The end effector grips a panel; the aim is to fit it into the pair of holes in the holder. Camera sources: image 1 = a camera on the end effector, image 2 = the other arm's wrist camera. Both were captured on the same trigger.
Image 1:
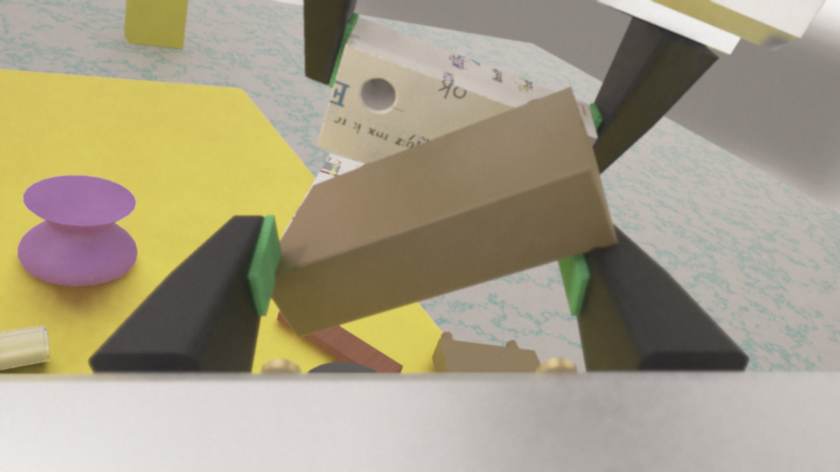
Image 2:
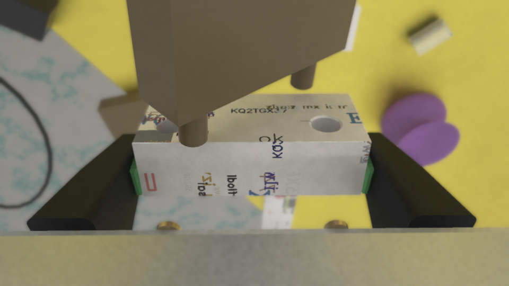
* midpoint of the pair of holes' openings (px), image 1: (464, 126)
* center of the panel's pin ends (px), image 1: (451, 145)
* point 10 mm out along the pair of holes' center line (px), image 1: (462, 146)
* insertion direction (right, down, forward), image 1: [0.09, -0.60, 0.79]
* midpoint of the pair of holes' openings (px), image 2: (248, 124)
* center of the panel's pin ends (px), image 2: (253, 109)
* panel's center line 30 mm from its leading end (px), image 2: (261, 12)
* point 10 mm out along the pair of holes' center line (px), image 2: (248, 93)
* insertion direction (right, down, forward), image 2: [0.00, 0.83, 0.56]
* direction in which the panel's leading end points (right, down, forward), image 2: [-0.07, 0.78, 0.63]
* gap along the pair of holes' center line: 2.2 mm
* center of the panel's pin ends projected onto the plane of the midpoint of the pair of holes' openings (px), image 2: (253, 115)
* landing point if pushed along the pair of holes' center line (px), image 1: (451, 141)
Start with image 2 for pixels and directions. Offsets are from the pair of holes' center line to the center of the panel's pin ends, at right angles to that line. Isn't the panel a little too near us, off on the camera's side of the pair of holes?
No
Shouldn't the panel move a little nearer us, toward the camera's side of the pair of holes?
Yes
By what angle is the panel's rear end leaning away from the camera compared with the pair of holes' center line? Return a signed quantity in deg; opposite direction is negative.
-5
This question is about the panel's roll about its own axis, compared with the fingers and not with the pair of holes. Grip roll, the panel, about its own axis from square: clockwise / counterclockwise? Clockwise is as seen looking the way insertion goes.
counterclockwise
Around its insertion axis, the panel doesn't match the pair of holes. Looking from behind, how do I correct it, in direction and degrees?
Clockwise by 45°
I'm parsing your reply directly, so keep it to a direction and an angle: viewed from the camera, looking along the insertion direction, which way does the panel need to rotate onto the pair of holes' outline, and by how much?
clockwise 45°
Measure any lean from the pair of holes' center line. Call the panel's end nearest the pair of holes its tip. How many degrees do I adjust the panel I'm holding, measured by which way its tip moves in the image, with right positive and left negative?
4°
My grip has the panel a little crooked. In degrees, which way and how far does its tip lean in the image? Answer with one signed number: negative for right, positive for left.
4°
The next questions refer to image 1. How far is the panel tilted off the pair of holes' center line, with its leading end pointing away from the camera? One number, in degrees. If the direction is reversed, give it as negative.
+6
